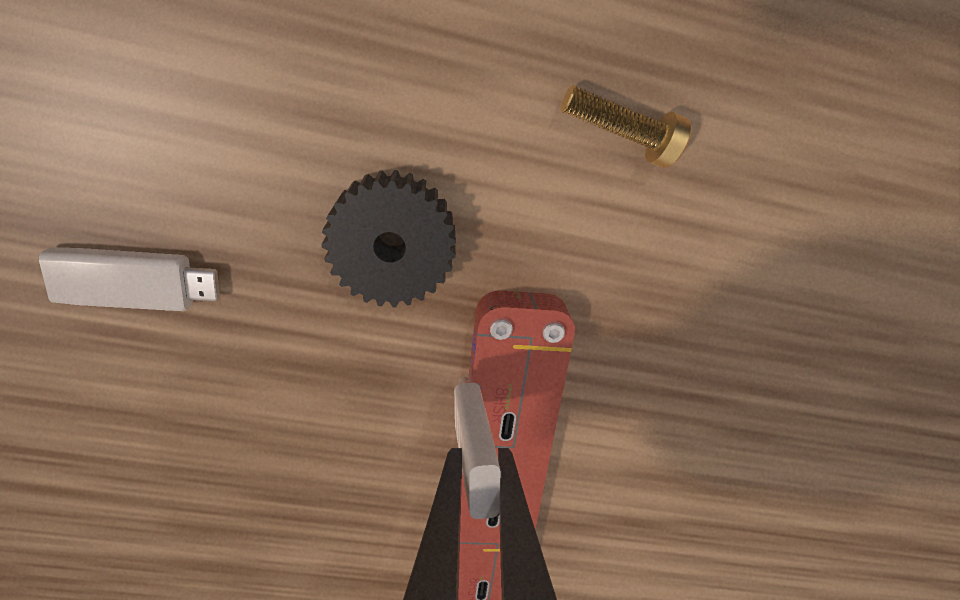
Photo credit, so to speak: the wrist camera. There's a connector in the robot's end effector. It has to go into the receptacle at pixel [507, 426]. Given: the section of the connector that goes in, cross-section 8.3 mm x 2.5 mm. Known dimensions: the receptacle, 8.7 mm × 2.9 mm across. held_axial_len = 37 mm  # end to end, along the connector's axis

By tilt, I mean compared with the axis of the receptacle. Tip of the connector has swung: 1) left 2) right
1
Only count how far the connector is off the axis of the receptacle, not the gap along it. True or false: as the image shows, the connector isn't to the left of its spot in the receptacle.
False
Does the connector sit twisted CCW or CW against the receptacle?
It sits twisted 6° CCW.
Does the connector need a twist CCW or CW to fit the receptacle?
It needs a 6° twist CW.
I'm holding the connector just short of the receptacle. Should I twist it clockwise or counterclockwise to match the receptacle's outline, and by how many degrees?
Clockwise, 6 degrees.
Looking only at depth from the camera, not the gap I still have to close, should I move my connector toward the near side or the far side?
Toward the far side.
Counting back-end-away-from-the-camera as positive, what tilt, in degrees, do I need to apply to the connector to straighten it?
3 degrees
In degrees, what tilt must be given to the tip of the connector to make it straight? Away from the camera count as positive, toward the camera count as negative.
-3°
